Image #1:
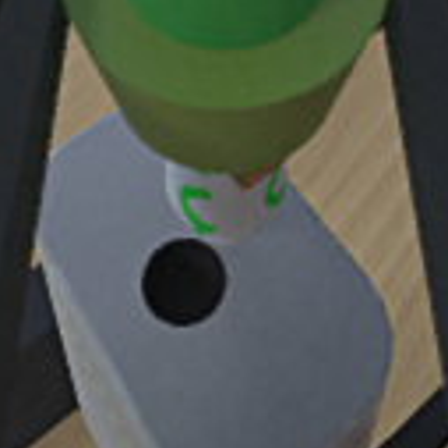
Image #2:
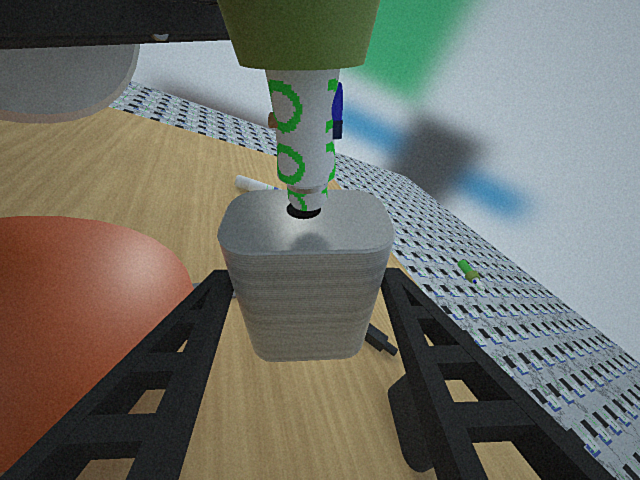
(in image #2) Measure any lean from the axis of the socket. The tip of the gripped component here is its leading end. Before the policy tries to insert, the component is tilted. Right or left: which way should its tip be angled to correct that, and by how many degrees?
Left, 2 degrees
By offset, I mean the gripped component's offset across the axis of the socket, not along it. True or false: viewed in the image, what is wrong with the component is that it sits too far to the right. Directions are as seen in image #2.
True
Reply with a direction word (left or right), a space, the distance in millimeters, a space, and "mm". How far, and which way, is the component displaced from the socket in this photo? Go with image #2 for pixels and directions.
right 0.8 mm
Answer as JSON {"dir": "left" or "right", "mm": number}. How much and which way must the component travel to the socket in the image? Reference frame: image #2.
{"dir": "left", "mm": 0.8}
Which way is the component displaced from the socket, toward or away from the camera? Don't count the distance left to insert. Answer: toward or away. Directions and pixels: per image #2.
toward
